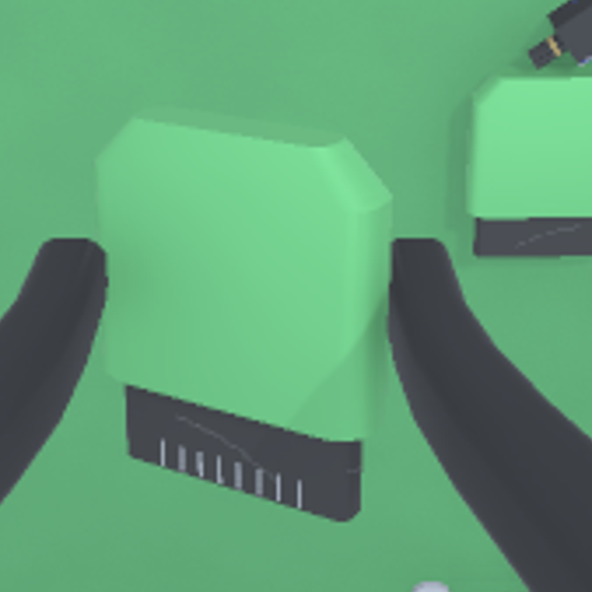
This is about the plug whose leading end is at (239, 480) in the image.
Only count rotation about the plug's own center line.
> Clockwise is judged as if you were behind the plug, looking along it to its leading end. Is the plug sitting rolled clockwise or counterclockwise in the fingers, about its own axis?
Clockwise
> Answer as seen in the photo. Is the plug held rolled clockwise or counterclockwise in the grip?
Clockwise
